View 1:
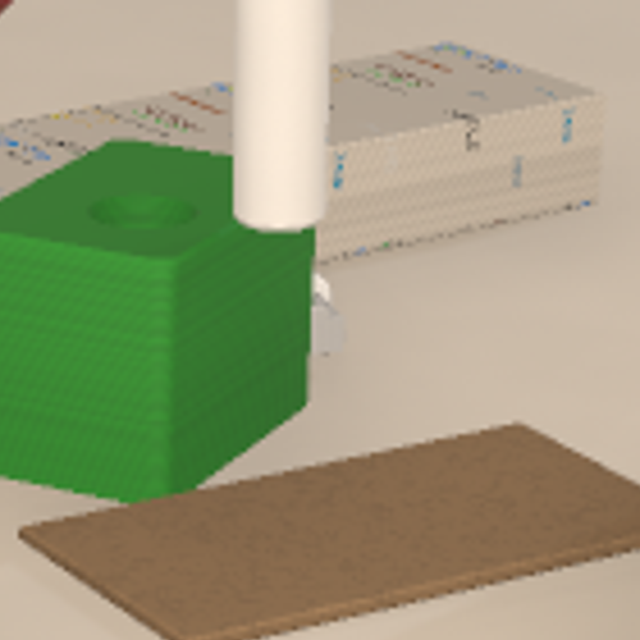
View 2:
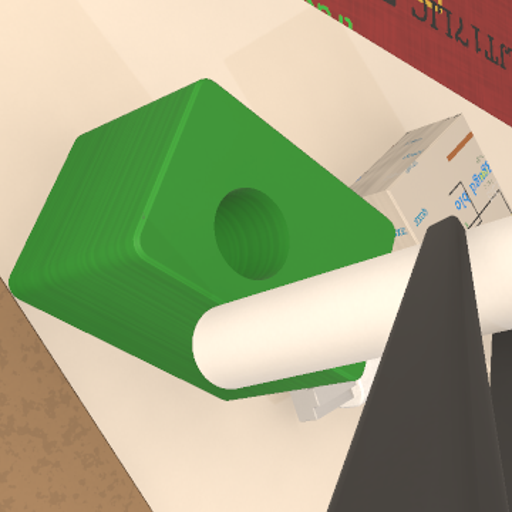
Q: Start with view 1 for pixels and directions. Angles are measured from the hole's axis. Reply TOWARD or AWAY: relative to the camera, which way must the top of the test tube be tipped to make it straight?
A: AWAY
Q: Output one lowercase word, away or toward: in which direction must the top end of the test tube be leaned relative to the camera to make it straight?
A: away
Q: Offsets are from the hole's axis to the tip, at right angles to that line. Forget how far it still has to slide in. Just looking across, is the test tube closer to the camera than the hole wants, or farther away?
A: closer
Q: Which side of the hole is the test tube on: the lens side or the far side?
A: the lens side
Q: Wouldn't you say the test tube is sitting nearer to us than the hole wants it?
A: Yes
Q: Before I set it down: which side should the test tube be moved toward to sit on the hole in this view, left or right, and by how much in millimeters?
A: Left, 23.0 millimeters
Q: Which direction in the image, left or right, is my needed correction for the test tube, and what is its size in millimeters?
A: Left, 23.0 mm
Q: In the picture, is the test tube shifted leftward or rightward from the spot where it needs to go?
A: It's shifted rightward.
